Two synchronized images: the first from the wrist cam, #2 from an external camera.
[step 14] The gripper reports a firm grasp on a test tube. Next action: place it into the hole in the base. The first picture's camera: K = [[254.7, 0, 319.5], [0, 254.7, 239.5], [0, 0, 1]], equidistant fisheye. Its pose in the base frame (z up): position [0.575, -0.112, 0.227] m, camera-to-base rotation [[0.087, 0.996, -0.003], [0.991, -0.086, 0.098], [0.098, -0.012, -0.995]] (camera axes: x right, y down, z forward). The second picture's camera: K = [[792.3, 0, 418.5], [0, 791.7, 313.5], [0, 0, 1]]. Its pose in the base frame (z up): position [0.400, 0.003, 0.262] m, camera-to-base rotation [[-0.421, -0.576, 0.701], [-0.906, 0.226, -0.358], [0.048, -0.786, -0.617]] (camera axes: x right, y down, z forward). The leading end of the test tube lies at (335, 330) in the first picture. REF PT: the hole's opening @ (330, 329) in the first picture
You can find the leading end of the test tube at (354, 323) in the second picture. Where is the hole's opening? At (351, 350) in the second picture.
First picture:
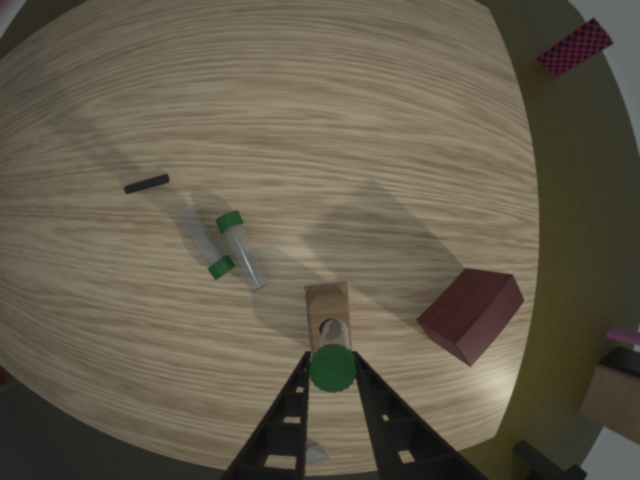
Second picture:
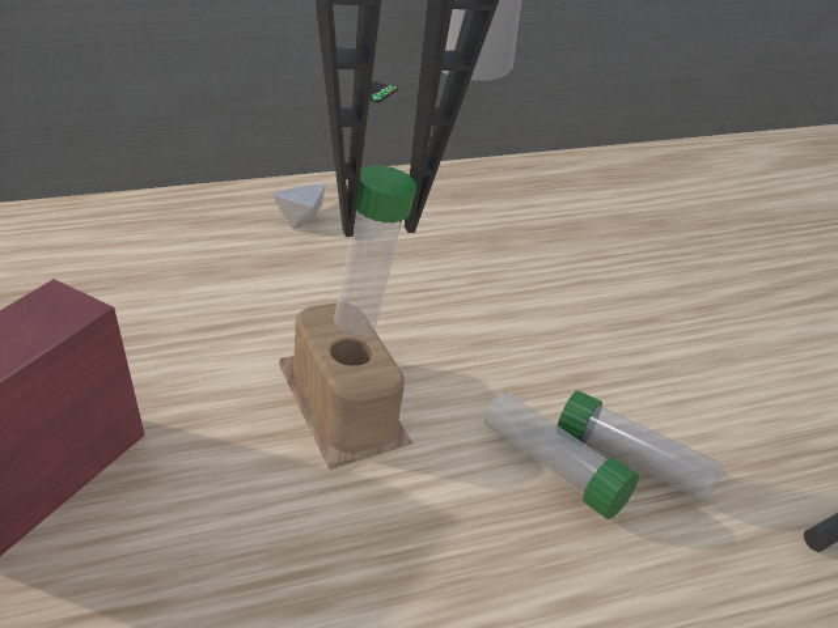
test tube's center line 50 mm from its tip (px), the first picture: (333, 358)
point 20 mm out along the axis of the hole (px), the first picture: (332, 339)
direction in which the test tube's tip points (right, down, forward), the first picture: [0.07, 0.05, 1.00]
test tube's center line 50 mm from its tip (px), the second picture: (378, 221)
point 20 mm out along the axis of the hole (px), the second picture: (355, 314)
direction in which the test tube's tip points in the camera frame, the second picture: [-0.22, 0.78, 0.59]
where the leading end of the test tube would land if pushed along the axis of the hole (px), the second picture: (351, 361)
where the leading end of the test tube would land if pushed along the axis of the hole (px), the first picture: (333, 321)

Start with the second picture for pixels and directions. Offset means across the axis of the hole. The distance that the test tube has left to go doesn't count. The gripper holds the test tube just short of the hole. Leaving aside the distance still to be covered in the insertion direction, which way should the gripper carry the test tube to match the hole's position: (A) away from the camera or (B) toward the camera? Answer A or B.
A

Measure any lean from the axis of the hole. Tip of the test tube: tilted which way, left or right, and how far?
5.5° to the left

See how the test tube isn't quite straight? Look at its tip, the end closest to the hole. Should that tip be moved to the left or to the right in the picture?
Right
